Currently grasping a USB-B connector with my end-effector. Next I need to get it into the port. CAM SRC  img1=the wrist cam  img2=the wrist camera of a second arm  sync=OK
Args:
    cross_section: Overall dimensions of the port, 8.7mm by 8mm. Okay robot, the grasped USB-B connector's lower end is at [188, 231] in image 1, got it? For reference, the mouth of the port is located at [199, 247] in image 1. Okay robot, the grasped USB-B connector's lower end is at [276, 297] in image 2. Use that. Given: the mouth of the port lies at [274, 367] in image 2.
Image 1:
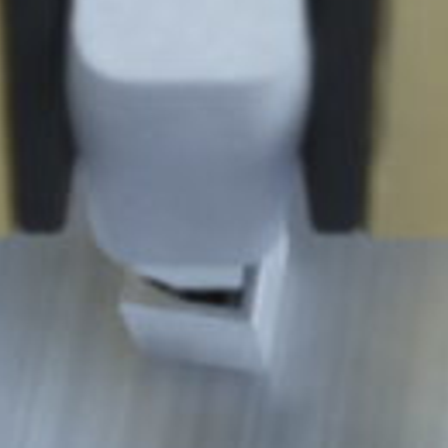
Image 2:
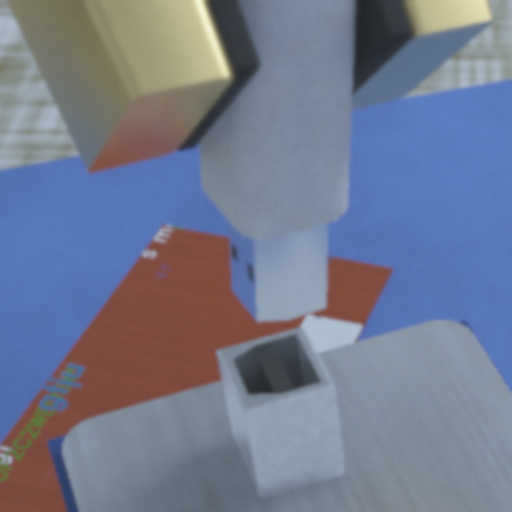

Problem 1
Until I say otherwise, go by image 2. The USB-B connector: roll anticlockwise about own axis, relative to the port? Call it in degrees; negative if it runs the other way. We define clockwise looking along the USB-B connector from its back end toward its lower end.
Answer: +10.1
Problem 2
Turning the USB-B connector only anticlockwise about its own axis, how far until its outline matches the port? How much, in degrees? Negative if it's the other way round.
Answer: -10.1
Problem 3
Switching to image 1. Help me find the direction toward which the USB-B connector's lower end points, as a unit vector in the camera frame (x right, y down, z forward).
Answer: [0.00, 0.29, 0.96]
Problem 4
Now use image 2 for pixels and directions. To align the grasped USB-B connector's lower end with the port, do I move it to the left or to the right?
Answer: Left
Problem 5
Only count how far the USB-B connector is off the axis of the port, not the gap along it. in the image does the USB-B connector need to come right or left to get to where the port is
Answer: left
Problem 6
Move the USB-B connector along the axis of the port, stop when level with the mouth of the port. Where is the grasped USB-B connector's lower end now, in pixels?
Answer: [288, 379]
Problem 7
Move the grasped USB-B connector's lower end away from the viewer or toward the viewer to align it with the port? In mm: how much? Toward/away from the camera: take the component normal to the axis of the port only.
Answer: 2.3 mm away
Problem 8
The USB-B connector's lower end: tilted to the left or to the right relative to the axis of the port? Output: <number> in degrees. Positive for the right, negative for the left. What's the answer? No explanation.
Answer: -6.1
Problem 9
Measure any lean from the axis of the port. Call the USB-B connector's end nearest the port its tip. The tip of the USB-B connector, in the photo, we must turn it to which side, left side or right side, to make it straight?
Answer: right
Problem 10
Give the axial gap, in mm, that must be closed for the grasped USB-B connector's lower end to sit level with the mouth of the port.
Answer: 11.7 mm
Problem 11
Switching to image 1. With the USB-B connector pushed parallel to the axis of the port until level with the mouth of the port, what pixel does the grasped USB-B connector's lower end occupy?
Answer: [204, 280]
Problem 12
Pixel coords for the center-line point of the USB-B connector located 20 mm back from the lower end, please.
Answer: [188, 130]
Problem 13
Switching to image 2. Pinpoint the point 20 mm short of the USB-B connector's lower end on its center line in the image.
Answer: [273, 126]
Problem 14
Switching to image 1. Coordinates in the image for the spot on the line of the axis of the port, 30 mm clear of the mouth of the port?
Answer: [149, 91]
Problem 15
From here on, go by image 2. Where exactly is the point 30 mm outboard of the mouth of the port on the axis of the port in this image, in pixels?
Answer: [237, 133]
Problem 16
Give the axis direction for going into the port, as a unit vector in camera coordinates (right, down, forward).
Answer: [-0.01, 0.67, 0.74]
